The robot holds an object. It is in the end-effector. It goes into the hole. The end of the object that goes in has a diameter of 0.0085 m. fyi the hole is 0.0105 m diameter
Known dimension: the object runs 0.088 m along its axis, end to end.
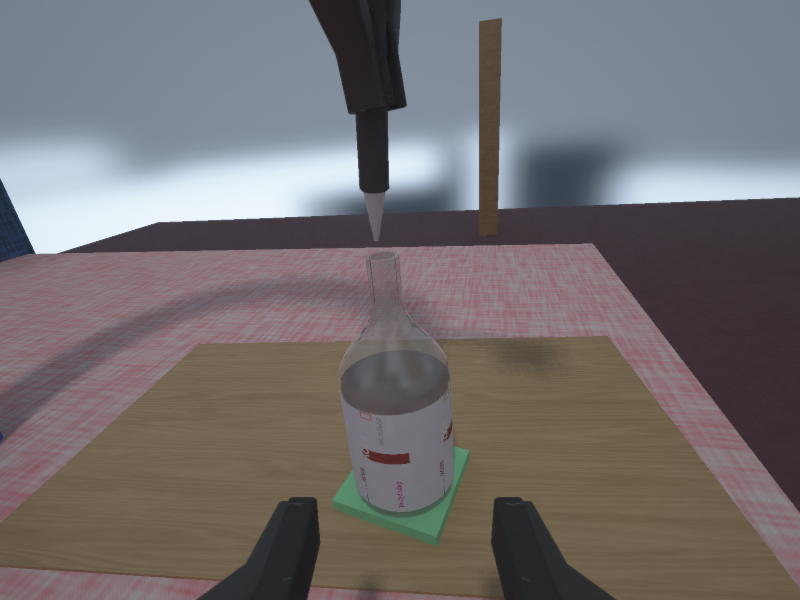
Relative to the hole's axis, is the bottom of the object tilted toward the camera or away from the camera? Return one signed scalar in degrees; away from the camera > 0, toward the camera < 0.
4

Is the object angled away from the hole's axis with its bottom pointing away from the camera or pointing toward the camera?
away

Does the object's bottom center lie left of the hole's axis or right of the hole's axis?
left

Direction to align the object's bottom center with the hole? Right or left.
right

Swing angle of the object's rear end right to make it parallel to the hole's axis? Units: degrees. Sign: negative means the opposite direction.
-4

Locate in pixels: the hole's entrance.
[382, 255]

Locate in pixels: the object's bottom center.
[376, 241]

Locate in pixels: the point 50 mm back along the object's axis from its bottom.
[371, 99]

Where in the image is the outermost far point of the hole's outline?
[381, 252]

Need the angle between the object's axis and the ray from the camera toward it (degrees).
72°

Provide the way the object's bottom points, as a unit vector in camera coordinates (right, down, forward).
[0.01, 0.89, 0.46]

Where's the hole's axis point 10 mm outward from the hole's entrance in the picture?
[379, 231]

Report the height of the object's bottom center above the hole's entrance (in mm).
6.7 mm

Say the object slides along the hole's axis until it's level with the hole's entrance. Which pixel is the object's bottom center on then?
[378, 257]

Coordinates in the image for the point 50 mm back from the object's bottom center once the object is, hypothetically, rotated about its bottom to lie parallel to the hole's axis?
[361, 100]

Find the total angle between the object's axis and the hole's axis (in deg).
5°
